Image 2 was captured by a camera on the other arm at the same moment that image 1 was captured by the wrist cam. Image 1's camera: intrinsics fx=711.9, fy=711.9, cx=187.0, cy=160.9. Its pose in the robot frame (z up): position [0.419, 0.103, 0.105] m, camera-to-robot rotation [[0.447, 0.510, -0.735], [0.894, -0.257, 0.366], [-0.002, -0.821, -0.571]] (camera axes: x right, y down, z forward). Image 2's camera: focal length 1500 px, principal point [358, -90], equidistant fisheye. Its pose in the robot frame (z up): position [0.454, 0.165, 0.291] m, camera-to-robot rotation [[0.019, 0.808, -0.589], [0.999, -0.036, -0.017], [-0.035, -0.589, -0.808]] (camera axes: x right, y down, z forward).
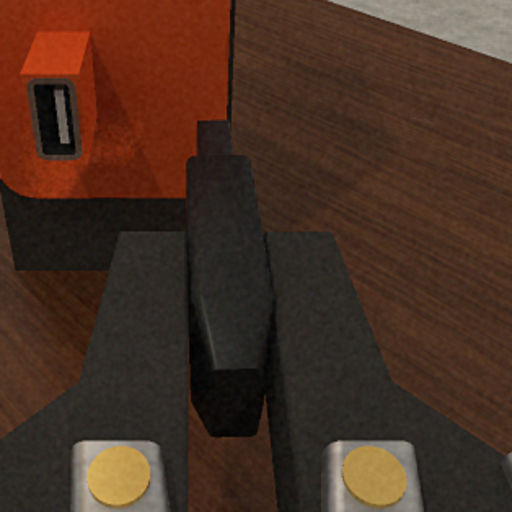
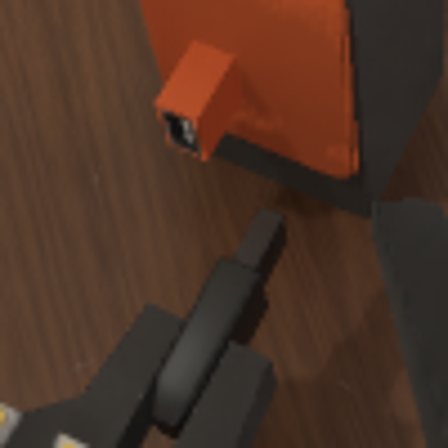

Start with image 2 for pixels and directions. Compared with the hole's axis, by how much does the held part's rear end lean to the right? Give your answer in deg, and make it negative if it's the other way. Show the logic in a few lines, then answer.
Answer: Leading end at [275, 223]
30 mm back along its center line: [199, 368]
If it were straight, that would be at [195, 366]
The difference has a component of 3.9 px to the right
At about 5.88 px/mm, that's 3.9 / 5.88 = 0.7 mm
Its rear end leans asin(0.7 / 30) = 1° that way, so its leading end points to the left
=> +1

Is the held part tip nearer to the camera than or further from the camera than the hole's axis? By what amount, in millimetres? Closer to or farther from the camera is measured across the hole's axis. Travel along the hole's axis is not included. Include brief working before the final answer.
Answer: Image 2: leading end at [275, 223], hole at [181, 132]
Image 1: leading end at [212, 154], hole at [55, 120]
Let g be the gap along the axis, d the offset away from image 2's camera, and s the offset to the right in image 2
s ≈ 22.8 mm
In image 2 it looks 5.4 mm out along the axis: 0.94 g + 0.35 d - 0.02 s = 5.4
In image 1 it looks -1.6 mm out along the axis: 0.55 g + 0.84 d - 0.02 s = -1.6
Solving: g = 8.9 mm, d = -7.2 mm
=> Nearer, 7.2 mm
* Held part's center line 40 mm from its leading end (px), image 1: [233, 385]
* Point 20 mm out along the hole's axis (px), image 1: [32, 200]
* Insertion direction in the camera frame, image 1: [0.00, -0.57, 0.82]
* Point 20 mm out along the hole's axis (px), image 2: [128, 221]
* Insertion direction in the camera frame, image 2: [0.43, -0.74, 0.52]
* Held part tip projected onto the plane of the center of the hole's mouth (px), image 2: [297, 183]
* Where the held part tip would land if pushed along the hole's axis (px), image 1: [210, 122]

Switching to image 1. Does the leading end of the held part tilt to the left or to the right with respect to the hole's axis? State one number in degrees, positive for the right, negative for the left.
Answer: -1

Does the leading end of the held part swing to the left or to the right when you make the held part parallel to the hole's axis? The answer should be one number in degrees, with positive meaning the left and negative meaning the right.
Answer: -1

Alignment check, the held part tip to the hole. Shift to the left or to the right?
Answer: Left

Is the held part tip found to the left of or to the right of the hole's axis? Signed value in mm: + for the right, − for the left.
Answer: +23.7
